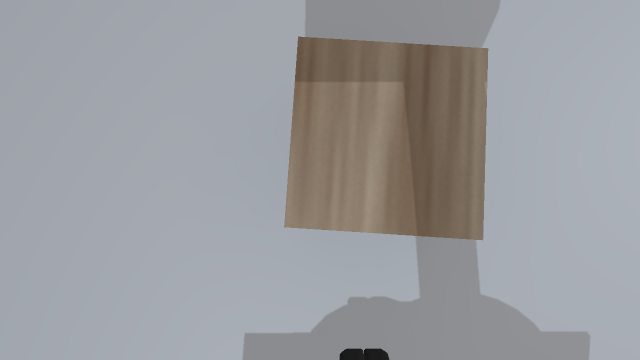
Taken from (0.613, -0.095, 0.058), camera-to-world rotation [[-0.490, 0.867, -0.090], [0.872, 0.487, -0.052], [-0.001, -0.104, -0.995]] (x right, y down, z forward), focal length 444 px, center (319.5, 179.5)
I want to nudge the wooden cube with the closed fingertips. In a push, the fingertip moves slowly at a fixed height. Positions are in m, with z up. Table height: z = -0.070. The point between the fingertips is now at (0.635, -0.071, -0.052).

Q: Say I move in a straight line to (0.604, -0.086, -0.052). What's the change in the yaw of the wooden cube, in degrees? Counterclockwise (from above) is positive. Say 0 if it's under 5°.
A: 0
